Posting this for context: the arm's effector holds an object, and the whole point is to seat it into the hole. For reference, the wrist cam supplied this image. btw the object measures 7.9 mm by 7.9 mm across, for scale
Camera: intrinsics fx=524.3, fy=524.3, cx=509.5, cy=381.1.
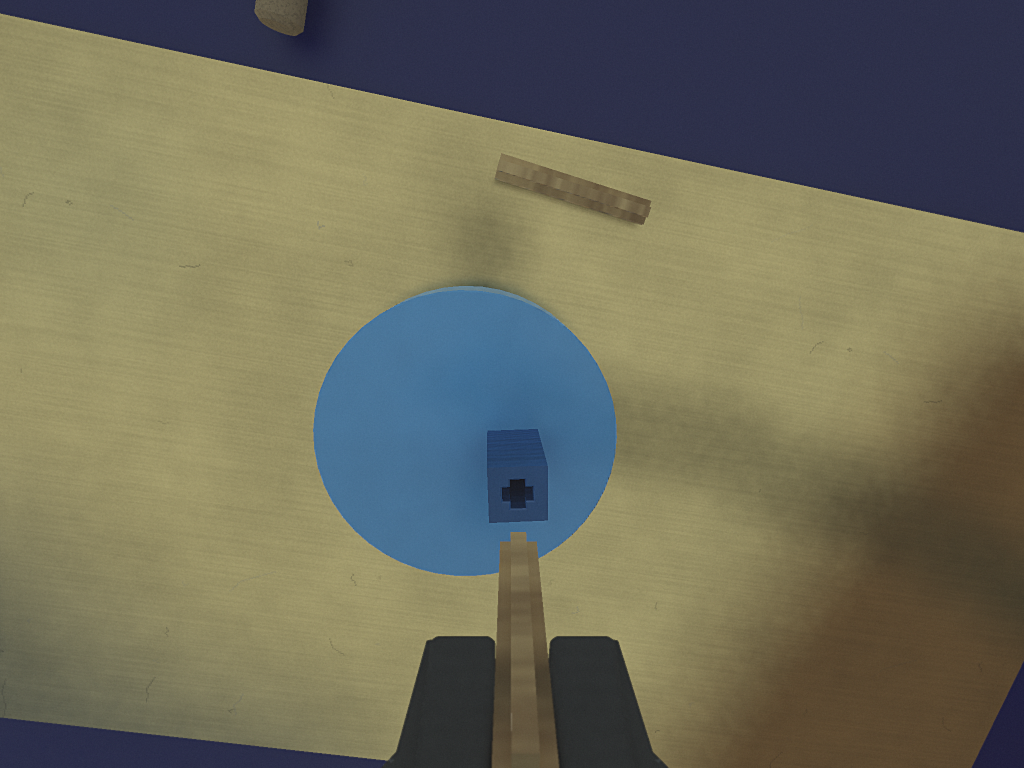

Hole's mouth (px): [518, 494]
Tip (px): [518, 548]
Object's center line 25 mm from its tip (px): [520, 625]
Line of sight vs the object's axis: 30°
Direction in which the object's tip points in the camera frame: [0.00, -0.21, 0.98]
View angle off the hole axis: 26°
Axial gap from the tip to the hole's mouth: 35.5 mm
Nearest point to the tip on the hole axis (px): [526, 567]

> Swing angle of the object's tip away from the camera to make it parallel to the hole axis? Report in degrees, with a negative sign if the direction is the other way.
-2

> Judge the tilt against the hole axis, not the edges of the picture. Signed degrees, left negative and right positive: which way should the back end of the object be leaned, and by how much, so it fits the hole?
+2°

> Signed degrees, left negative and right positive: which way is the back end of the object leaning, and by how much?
-2°

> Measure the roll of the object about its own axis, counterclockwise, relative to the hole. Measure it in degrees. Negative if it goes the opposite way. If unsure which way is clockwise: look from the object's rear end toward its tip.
-1

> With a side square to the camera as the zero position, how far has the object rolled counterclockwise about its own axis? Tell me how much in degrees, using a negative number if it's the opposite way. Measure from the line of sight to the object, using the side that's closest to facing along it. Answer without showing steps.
-2

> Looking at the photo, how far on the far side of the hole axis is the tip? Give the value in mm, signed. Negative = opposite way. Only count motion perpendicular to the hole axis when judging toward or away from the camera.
-4.8

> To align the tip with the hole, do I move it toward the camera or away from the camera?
Away

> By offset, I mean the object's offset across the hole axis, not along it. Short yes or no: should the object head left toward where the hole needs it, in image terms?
No

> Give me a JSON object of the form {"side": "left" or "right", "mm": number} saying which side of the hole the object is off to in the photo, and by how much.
{"side": "left", "mm": 1.4}
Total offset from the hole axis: 5.0 mm
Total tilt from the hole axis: 3°
